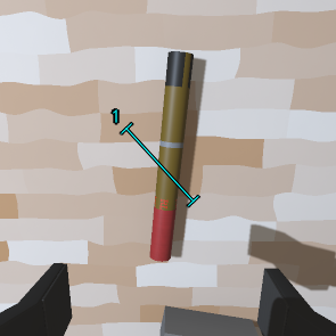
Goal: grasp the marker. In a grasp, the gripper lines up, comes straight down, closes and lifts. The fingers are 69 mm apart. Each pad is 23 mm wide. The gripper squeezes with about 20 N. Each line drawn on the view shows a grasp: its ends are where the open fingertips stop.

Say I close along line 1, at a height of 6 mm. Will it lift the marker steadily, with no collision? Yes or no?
Yes
